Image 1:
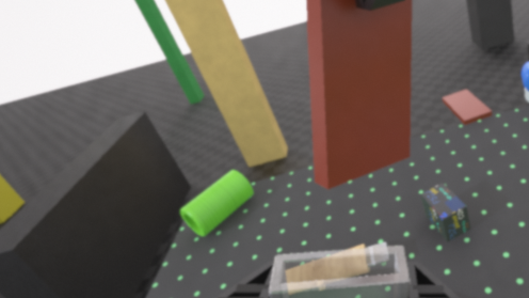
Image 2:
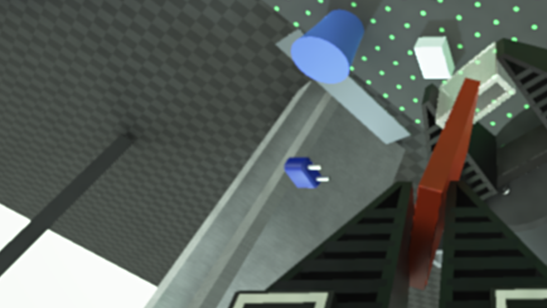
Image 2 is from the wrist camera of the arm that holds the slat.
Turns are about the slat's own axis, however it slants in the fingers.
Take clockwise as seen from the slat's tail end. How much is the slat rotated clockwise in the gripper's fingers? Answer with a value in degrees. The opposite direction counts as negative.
10
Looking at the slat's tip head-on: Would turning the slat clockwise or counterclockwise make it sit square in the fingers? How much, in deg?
Clockwise, 10°
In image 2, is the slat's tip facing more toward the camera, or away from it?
Away
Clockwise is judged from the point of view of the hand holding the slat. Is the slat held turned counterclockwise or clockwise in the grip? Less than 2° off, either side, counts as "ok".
Clockwise
